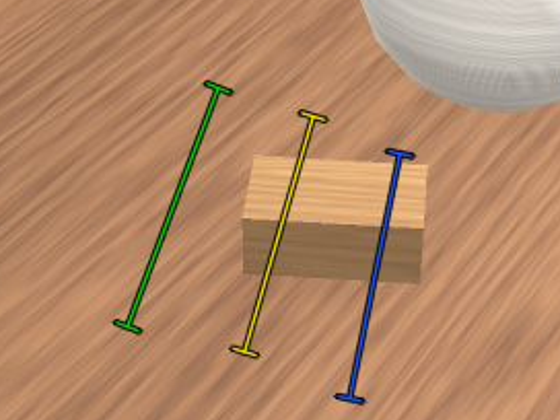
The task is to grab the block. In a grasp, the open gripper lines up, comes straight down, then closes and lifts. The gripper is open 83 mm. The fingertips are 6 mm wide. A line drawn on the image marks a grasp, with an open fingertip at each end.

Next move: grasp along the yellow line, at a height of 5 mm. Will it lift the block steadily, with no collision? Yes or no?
Yes
